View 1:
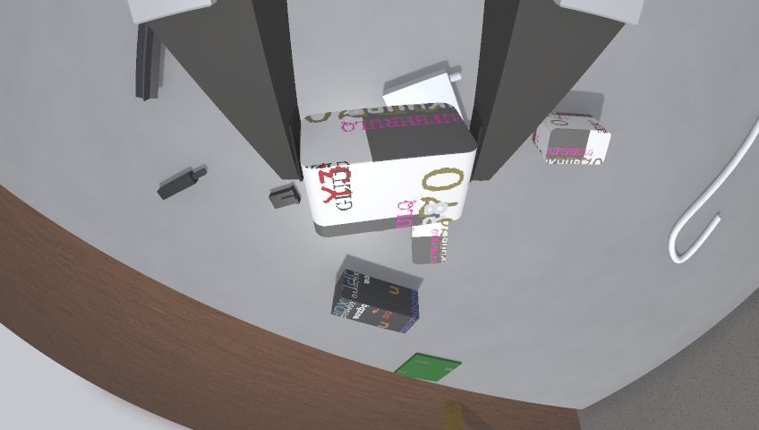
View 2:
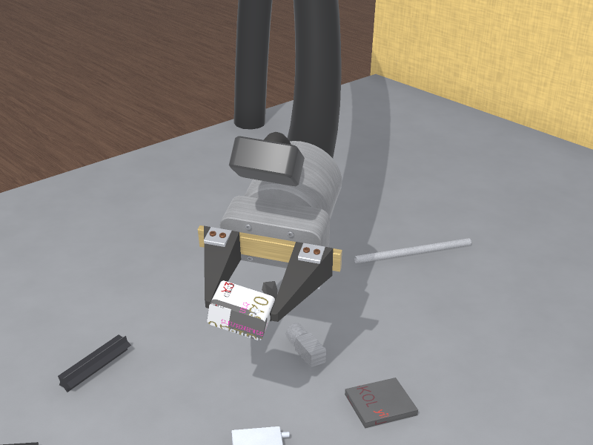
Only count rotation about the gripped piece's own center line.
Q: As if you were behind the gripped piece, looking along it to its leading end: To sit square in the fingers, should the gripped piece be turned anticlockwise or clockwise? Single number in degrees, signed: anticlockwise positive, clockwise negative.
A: -10.2
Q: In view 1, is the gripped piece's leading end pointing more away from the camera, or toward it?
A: Away
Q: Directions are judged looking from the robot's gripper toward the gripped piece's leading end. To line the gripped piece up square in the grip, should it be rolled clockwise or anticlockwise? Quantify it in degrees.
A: 10.2° clockwise
